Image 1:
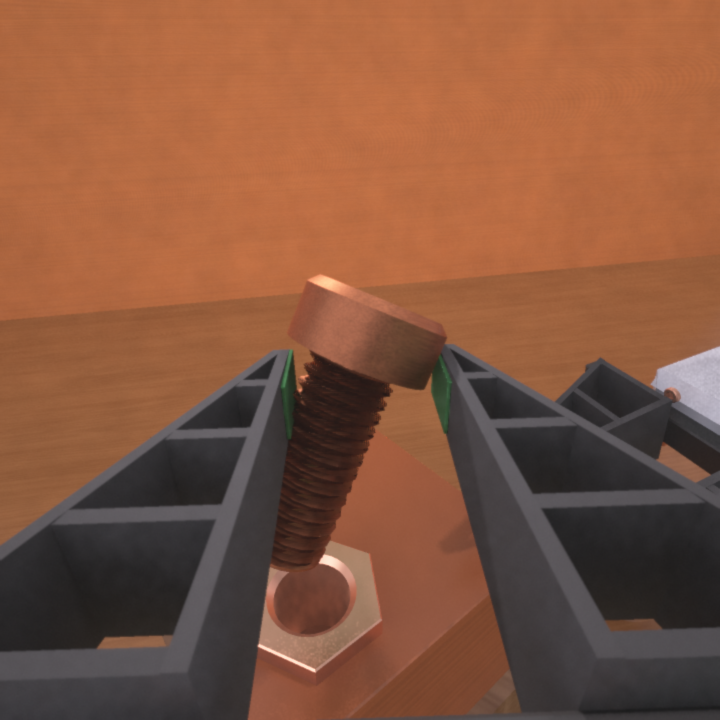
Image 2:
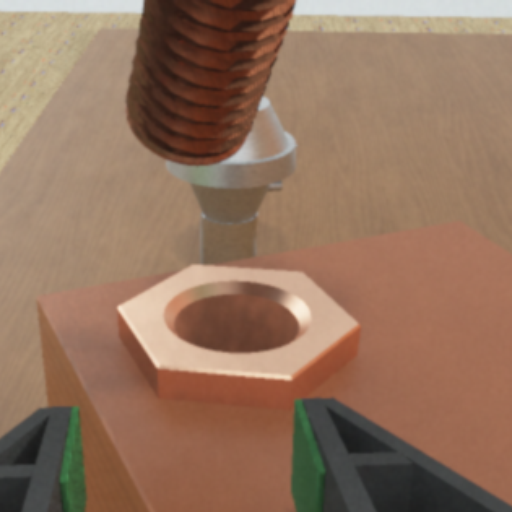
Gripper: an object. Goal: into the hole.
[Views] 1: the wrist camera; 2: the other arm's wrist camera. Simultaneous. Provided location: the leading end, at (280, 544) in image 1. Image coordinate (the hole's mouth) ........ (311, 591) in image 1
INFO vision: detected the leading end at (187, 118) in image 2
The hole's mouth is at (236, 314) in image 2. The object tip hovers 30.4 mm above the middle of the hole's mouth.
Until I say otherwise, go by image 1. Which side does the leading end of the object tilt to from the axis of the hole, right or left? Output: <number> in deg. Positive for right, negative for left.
-27
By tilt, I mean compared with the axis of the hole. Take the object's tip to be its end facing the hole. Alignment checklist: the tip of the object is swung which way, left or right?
left
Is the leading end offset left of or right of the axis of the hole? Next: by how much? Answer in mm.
left, 6.0 mm
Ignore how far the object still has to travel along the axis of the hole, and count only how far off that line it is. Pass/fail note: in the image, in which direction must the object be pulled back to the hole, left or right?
Right
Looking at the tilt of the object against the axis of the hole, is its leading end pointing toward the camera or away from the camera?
toward
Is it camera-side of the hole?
Yes.
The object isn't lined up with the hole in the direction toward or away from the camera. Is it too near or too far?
Too near
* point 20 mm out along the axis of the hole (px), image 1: (305, 540)
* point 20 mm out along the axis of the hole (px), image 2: (241, 200)
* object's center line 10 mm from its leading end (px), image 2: (200, 68)
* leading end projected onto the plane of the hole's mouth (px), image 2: (186, 296)
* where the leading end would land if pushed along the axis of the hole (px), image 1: (292, 627)
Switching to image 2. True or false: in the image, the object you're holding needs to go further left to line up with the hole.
False
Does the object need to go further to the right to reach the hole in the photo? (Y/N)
Y
